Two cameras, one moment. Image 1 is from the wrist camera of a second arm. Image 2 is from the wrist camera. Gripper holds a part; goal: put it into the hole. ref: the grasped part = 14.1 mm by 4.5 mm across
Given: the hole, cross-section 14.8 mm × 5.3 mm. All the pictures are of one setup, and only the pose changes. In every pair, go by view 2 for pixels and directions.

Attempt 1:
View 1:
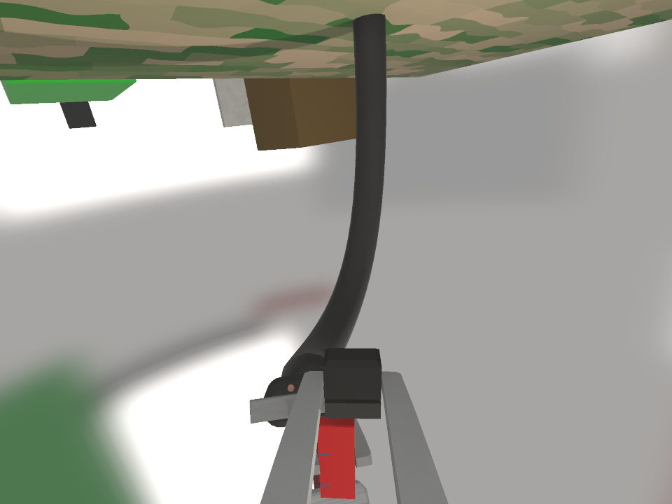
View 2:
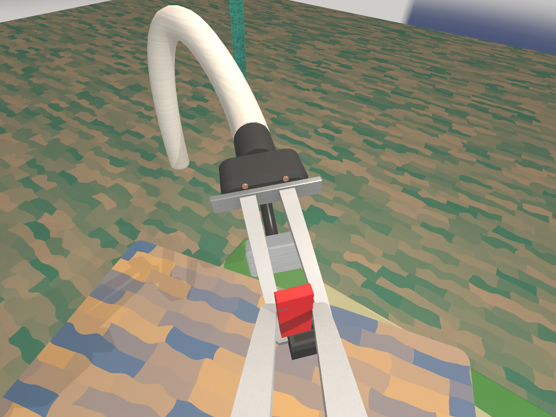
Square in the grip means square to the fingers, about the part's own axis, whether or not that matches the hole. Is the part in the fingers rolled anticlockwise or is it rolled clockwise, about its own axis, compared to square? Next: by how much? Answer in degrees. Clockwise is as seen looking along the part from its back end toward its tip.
14 degrees anticlockwise
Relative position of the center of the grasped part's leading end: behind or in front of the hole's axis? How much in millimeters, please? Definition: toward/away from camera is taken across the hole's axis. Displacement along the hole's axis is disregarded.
1 mm in front
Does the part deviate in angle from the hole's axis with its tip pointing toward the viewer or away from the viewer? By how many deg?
0 degrees
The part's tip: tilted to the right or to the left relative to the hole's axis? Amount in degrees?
0 degrees

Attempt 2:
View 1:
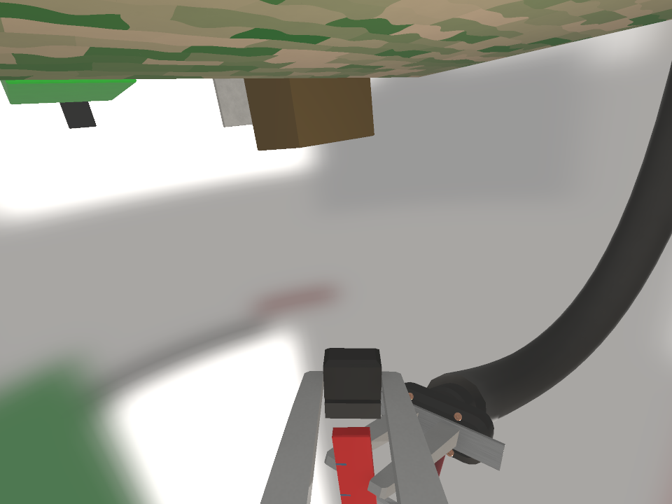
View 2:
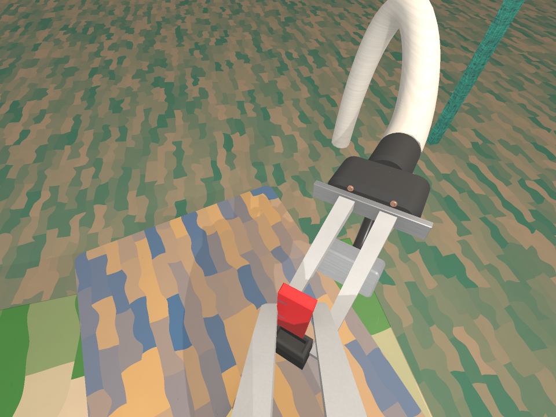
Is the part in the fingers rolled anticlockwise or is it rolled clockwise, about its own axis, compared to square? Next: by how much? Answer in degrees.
28 degrees clockwise
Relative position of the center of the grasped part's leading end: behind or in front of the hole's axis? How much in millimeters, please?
2 mm behind
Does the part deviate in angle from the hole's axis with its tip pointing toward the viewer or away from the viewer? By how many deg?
3 degrees away
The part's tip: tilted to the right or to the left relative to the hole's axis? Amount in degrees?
4 degrees left

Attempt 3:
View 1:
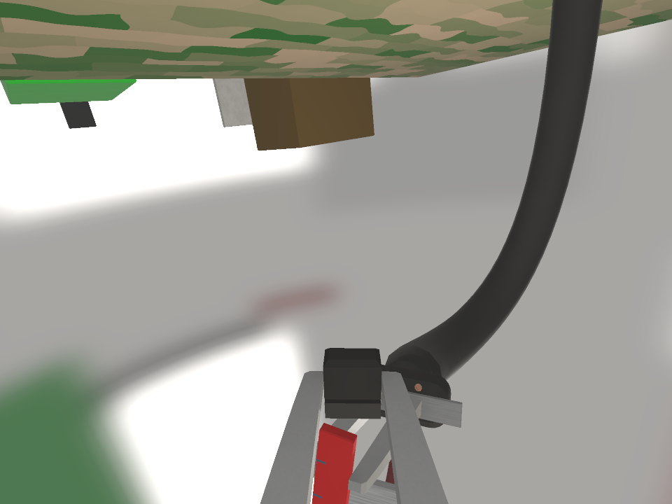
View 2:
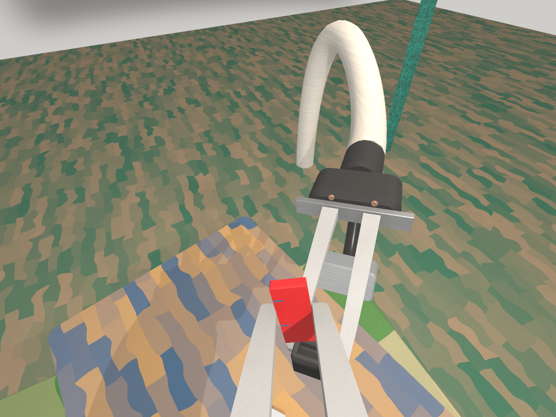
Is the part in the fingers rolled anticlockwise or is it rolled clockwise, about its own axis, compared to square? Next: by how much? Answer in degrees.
1 degree clockwise
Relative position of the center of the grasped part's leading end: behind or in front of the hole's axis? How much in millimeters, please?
2 mm behind
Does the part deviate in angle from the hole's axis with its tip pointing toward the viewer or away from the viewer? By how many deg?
8 degrees toward
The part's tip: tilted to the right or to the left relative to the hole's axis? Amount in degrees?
4 degrees right

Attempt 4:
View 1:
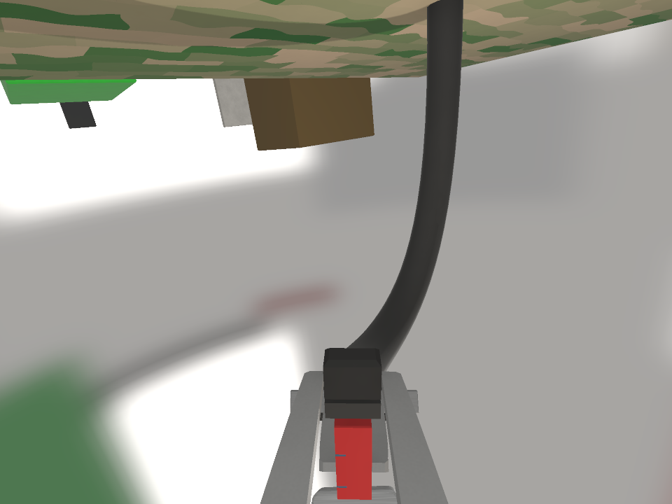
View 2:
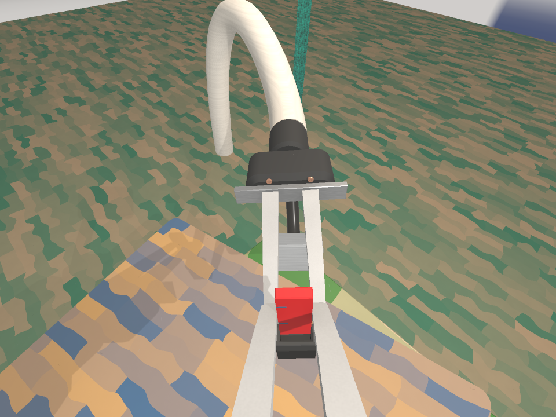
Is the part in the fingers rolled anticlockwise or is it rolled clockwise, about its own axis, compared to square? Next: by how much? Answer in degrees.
0 degrees
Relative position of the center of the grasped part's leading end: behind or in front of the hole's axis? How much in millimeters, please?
0 mm
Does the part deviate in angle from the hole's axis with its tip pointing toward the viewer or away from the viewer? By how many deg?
0 degrees
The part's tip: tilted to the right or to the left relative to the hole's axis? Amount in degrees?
1 degree left

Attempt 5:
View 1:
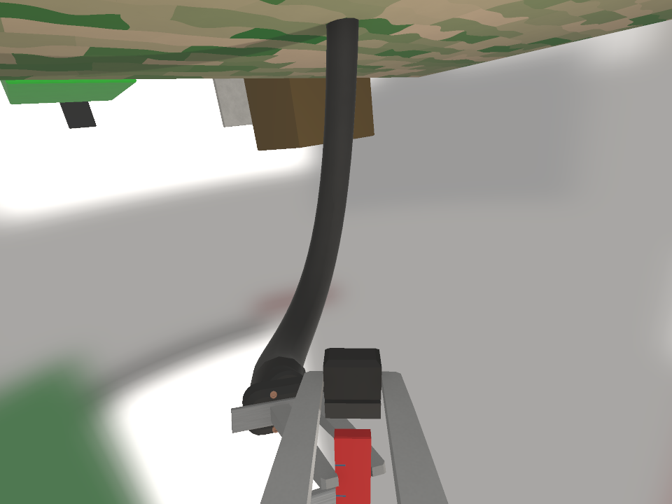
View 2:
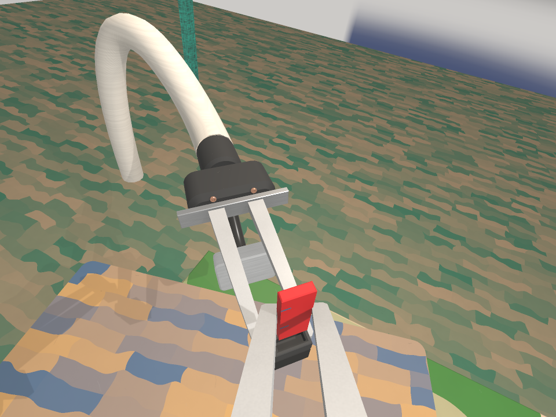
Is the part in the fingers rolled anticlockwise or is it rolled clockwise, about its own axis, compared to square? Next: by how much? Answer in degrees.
20 degrees anticlockwise
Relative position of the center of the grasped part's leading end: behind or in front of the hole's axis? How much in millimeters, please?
0 mm
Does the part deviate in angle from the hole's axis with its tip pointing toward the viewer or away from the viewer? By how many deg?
0 degrees
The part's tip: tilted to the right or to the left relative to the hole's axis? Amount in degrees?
0 degrees

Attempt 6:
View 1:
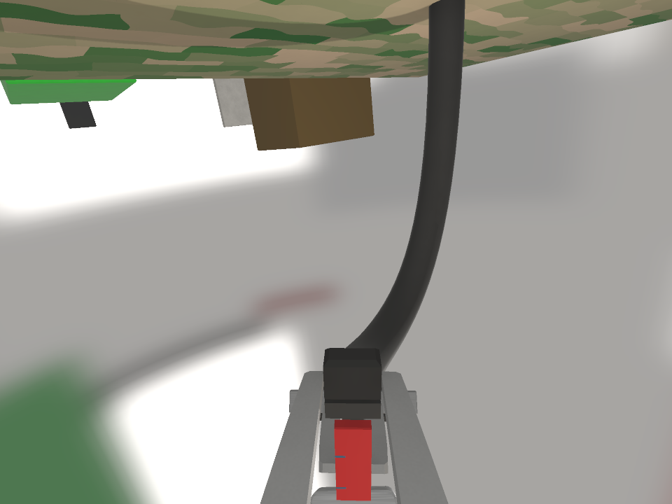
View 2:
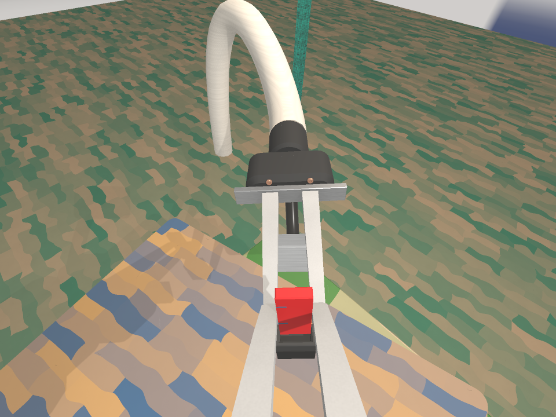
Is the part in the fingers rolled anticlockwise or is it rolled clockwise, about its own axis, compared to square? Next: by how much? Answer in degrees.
0 degrees
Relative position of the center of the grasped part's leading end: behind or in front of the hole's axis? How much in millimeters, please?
0 mm
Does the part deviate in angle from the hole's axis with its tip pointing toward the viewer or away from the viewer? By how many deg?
0 degrees
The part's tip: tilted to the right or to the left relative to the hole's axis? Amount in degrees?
0 degrees
